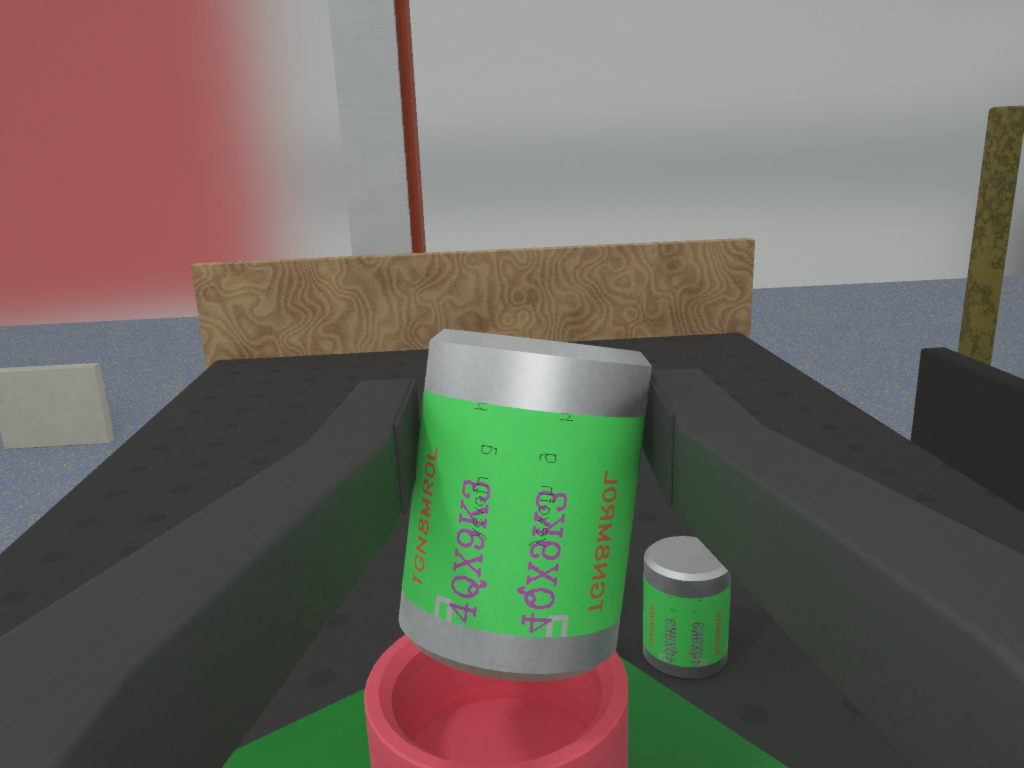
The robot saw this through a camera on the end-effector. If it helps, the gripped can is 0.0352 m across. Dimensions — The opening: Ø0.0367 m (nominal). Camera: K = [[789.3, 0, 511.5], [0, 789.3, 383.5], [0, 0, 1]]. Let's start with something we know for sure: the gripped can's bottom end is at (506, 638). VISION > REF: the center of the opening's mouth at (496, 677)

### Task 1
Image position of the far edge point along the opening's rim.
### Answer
(494, 617)

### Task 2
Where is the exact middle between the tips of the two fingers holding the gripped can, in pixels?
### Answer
(531, 414)

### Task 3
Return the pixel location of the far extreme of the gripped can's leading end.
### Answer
(500, 606)

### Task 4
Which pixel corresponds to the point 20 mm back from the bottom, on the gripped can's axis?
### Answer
(520, 517)

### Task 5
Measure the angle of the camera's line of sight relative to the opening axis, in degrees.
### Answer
53

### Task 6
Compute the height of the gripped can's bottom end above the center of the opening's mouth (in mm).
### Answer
12.3

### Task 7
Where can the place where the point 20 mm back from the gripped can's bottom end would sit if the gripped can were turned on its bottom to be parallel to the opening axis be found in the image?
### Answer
(501, 526)

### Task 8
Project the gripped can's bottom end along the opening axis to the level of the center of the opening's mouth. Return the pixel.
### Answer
(509, 702)

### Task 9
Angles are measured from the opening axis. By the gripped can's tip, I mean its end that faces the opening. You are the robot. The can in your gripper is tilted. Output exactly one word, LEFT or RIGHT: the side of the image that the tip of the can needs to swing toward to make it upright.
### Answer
RIGHT

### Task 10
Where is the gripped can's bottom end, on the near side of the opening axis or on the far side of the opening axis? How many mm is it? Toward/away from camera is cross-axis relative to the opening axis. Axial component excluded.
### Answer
6.6 mm to the near side

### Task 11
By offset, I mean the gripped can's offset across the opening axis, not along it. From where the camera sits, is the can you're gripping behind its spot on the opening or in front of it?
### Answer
In front

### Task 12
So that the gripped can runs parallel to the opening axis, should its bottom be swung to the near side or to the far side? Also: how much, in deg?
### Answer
13 degrees to the far side
